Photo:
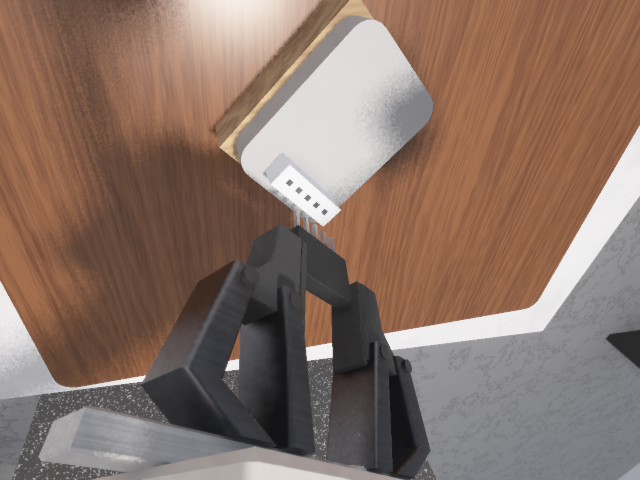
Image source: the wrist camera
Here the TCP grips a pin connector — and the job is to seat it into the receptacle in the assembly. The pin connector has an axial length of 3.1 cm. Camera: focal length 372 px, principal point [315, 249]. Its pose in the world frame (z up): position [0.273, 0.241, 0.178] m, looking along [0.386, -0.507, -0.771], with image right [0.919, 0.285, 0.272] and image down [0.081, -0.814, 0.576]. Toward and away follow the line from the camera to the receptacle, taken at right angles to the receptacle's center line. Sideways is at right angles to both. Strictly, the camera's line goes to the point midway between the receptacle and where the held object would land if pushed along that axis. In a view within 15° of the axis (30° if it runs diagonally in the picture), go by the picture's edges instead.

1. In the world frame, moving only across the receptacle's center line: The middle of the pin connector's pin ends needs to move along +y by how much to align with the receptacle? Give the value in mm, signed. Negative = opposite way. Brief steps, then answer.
Move right ≈ 2.6 mm, along [0.76, 0.65, 0.00]
Move to the far side ≈ -6.0 mm, along [0.65, -0.76, 0.00]
y: 2.6 × 0.65 + -6.0 × -0.76 = 6.3 mm
=> +6.3
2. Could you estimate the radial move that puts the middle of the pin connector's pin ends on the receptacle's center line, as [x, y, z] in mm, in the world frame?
[-1.9, 6.3, 0.0]
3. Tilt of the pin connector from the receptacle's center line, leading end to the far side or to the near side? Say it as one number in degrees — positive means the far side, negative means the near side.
-7
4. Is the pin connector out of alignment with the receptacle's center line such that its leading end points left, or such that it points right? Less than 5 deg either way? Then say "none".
Right
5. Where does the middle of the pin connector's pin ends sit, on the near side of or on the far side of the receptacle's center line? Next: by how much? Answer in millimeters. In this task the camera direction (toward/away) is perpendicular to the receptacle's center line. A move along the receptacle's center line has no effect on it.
6.0 mm to the far side
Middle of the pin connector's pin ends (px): [314, 225]
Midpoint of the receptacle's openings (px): [307, 198]
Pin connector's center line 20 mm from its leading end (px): [318, 266]
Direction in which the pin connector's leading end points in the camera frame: [-0.07, -0.75, 0.66]
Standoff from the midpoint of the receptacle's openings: 9.5 mm
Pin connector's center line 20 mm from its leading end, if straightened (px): [330, 256]
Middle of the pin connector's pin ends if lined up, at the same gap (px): [314, 210]
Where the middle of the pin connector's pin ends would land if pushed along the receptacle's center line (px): [307, 212]
